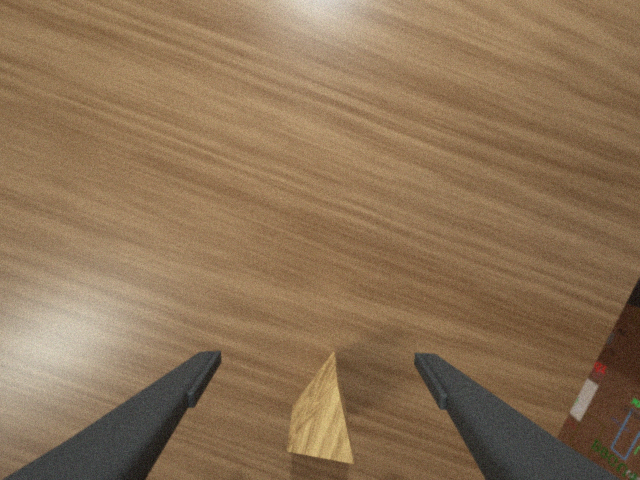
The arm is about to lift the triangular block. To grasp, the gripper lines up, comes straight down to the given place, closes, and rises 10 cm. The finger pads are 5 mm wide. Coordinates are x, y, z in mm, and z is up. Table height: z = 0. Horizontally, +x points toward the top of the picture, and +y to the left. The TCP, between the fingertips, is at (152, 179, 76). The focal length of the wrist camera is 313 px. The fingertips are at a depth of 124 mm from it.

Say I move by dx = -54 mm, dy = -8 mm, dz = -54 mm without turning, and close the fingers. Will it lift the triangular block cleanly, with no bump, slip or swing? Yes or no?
Yes

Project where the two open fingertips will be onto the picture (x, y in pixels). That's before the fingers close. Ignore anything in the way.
(266, 397) and (395, 398)
